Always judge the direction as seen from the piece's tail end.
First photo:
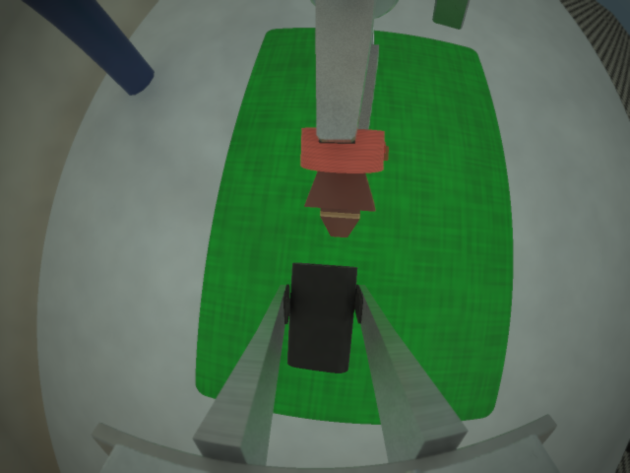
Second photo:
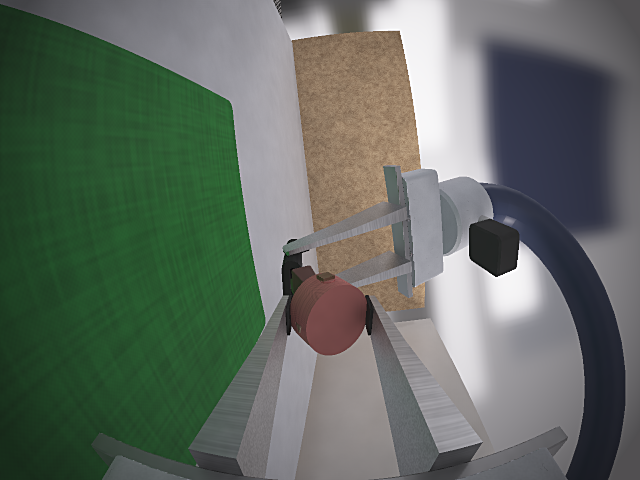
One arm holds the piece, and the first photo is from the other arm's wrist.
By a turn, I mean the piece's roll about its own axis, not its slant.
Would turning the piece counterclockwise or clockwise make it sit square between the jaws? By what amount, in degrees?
Clockwise, 4°
